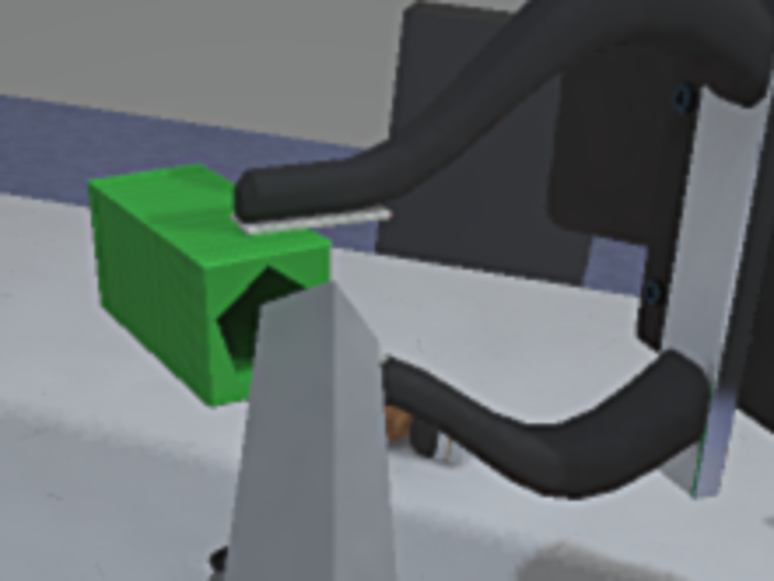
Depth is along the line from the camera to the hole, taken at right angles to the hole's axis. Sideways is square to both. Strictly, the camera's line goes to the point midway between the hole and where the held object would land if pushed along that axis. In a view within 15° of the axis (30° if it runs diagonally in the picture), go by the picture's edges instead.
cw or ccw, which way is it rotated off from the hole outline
cw

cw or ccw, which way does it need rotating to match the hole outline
ccw

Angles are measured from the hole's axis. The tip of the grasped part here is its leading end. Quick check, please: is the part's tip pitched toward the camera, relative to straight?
No

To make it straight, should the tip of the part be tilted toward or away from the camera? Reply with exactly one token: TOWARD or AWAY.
TOWARD

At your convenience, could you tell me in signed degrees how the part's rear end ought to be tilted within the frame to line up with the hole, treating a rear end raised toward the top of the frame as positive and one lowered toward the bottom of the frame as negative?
+17°

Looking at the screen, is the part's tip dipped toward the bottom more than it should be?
No

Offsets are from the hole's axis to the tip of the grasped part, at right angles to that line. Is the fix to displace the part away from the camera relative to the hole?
Yes

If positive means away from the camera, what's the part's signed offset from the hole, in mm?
-2.1 mm

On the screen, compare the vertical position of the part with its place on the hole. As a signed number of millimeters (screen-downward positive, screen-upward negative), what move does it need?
+2.1 mm

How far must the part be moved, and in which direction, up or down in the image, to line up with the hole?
2.1 mm down
